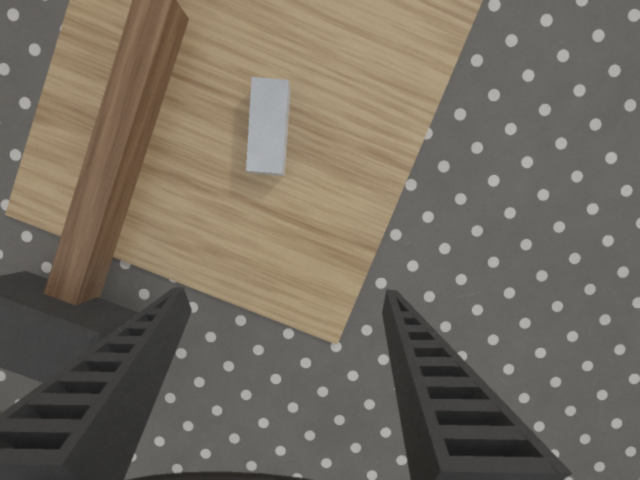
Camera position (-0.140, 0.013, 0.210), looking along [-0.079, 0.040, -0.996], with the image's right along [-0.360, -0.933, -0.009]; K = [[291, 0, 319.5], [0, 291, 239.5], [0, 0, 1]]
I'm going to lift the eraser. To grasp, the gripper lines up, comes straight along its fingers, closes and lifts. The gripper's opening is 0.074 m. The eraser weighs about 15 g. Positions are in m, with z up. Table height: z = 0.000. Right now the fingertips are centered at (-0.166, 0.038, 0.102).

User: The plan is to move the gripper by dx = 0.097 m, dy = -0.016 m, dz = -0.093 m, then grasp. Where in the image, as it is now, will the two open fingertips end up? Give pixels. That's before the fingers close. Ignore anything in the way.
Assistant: (216, 117) and (327, 118)

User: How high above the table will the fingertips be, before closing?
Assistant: 0.010 m

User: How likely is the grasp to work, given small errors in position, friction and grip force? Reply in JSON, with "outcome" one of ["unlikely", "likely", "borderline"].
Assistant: {"outcome": "likely"}
